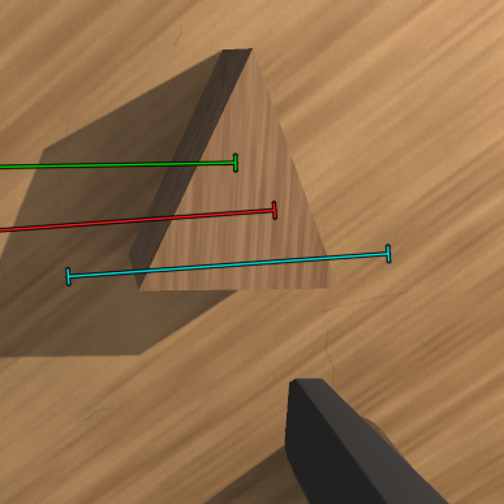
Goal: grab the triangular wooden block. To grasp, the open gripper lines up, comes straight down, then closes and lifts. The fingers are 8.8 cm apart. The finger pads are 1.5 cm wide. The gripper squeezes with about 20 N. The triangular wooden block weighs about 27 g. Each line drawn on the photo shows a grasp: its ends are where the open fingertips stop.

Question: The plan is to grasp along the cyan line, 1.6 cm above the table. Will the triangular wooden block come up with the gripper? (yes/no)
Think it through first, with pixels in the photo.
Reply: Open fingertips: [68, 276] and [388, 253]
Way in: clear.
The fingers overlap it by 1.4 cm from their tips.
Width at the pads: 5.0 cm
Once gripped, the pads press on it head-on.
Weight: about 27 g
Center of mass: [228, 200], 1.8 cm horizontally from the middle of where it's gripped
The pads can hold that.
Answer: yes
